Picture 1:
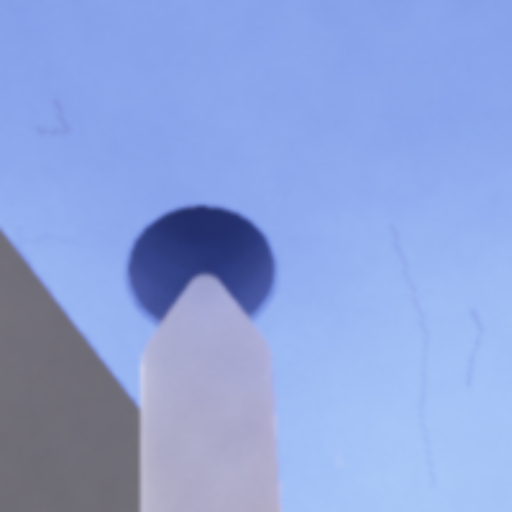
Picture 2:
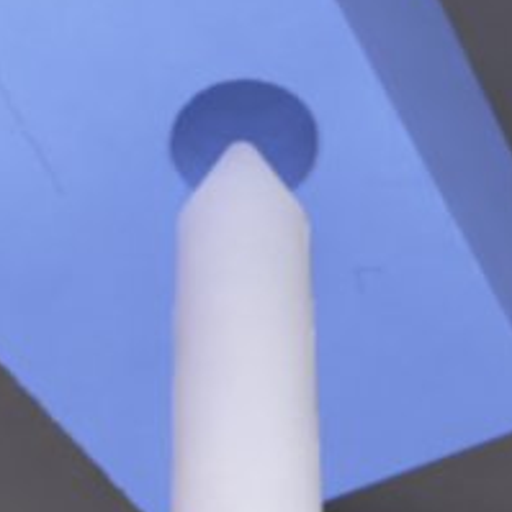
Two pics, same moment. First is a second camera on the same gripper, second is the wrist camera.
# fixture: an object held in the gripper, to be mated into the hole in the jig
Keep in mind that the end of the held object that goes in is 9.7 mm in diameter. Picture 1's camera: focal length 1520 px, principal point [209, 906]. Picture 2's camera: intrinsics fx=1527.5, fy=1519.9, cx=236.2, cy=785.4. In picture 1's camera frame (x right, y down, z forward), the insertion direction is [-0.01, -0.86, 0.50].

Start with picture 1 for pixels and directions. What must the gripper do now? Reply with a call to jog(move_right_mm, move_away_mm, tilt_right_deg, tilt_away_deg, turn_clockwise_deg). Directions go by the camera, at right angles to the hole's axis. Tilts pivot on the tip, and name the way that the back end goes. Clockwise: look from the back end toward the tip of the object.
jog(-0.2, -0.3, 0, 0, 0)
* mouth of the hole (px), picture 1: [201, 274]
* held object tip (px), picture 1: [205, 288]
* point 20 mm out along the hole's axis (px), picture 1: [205, 460]
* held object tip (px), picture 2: [241, 155]
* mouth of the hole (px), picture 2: [244, 148]
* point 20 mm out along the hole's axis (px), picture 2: [248, 335]
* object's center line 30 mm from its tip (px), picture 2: [245, 454]
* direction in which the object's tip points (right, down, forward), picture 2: [-0.01, -0.87, 0.50]
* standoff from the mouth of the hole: 1 mm
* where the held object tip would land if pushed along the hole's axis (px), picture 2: [241, 145]
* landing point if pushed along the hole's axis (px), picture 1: [204, 277]
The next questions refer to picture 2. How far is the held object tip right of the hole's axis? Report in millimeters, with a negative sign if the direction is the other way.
0
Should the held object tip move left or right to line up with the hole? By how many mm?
0 mm
